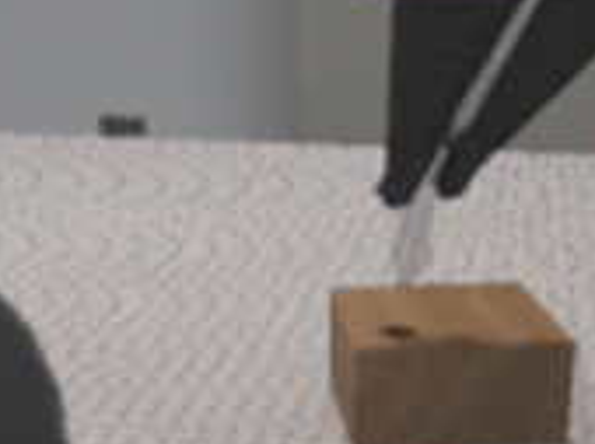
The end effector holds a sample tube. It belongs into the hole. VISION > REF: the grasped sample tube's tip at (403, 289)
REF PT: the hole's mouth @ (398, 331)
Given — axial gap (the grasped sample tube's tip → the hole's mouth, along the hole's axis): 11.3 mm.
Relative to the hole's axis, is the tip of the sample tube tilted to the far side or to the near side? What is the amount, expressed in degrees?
1 deg to the far side
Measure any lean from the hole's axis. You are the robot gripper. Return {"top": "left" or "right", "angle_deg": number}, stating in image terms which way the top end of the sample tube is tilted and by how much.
{"top": "right", "angle_deg": 7}
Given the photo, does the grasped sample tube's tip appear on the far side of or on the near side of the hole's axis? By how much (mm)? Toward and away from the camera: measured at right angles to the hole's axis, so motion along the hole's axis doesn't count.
Can't tell exactly from this view: somewhere between 7 mm to the near side and 6 mm to the far side. I'd look again from closer, or from another side.
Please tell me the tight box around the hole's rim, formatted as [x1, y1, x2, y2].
[378, 325, 418, 338]
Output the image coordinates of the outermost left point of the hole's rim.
(378, 331)
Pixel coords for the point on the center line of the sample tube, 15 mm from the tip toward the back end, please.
(412, 234)
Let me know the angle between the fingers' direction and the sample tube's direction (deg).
31
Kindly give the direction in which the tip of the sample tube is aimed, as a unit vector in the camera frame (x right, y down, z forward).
[-0.14, 0.90, 0.41]
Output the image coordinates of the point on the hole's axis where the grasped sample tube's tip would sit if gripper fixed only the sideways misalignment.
(399, 290)
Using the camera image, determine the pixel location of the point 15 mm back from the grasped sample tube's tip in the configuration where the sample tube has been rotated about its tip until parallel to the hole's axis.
(405, 233)
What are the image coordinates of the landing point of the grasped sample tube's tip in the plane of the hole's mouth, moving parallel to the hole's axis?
(402, 330)
